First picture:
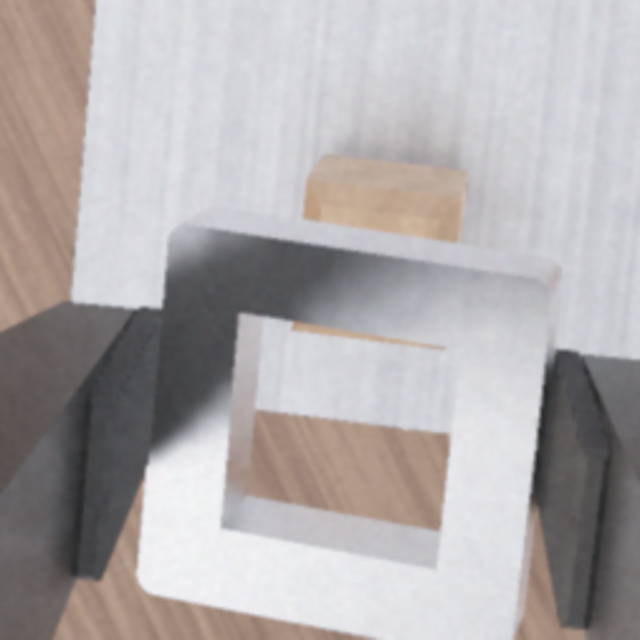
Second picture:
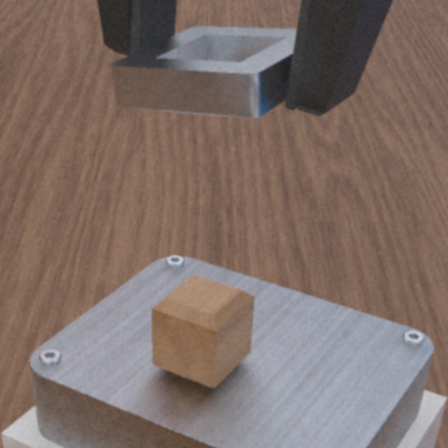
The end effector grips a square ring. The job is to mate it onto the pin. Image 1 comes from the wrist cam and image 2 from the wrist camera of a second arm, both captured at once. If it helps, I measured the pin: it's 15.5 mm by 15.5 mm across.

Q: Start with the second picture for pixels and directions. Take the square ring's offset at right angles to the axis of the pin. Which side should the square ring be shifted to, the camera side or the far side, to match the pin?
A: The far side, 2 mm.
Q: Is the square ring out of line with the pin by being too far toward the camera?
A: Yes
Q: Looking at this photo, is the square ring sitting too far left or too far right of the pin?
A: It's sitting too far right.
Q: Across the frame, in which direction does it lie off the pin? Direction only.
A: right
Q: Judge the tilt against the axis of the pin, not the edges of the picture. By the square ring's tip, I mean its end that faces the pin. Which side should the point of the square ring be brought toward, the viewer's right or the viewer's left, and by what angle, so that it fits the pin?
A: The viewer's left, 7°
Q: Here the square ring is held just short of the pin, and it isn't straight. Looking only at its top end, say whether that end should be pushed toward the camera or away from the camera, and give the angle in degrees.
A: Toward the camera, 4°
